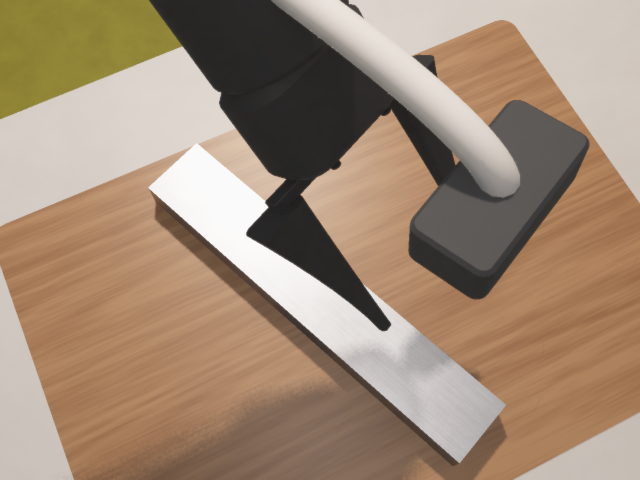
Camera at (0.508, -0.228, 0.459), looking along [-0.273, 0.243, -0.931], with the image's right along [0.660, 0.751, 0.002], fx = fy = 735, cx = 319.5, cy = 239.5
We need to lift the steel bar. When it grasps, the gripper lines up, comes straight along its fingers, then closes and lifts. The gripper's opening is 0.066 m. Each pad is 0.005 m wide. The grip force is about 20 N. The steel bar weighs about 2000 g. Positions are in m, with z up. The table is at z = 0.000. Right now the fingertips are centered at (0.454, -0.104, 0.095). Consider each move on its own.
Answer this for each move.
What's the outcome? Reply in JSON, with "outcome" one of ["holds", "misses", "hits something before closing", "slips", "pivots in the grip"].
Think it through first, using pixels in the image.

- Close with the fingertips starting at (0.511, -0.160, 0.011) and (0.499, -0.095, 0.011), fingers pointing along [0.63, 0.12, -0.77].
Open fingertips: (409, 450) and (471, 362)
Their height above the table: 0.011 m
Way in: clear.
The fingers overlap it by 0.017 m from their tips.
Width at the pads: 0.044 m
Once gripped, the pads press on it about 5° from head-on.
Weight: about 2000 g
Center of mass: (317, 295)
That's more twist than the pads can resist.
Answer: {"outcome": "pivots in the grip"}

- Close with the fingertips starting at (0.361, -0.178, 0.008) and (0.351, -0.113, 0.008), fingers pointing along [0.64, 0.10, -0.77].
Open fingertips: (225, 288) and (292, 216)
Their height above the table: 0.008 m
Way in: clear.
The fingers overlap it by 0.022 m from their tips.
Width at the pads: 0.044 m
Once gripped, the pads press on it head-on.
Weight: about 2000 g
Center of mass: (317, 295)
That's more twist than the pads can resist.
Answer: {"outcome": "pivots in the grip"}
